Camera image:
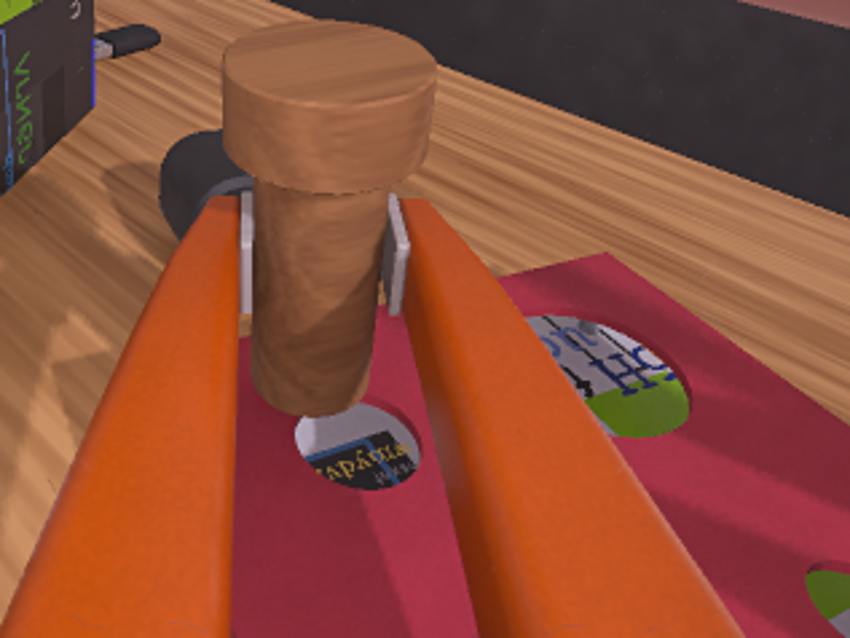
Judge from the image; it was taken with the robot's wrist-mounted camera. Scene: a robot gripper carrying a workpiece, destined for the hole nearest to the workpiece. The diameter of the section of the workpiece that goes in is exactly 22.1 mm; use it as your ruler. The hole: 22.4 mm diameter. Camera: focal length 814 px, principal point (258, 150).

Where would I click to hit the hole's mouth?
(358, 437)
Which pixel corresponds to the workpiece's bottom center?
(309, 371)
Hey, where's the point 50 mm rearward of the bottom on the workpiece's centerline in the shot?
(324, 136)
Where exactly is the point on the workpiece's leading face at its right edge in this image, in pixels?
(369, 381)
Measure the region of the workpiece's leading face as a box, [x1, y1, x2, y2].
[250, 330, 369, 417]
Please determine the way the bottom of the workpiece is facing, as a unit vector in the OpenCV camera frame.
[-0.01, 0.87, 0.50]
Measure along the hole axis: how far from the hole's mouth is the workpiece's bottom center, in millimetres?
3 mm
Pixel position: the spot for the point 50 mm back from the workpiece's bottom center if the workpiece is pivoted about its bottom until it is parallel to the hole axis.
(345, 130)
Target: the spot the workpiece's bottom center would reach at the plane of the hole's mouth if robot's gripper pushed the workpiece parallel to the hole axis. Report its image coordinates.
(308, 383)
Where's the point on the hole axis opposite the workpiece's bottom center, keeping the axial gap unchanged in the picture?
(360, 425)
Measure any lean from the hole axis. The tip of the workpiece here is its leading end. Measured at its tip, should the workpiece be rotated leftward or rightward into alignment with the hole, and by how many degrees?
Leftward, 3°
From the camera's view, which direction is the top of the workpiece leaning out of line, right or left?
Left
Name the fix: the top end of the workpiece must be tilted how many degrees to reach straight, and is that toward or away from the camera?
4 degrees away from the camera
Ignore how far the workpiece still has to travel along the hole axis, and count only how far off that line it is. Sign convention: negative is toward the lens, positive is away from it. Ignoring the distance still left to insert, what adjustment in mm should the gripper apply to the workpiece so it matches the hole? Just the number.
-11
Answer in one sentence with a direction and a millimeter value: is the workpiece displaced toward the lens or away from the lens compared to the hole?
It is displaced 11 mm away from the lens.
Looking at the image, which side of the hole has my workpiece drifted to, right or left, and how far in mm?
Left, 11 mm
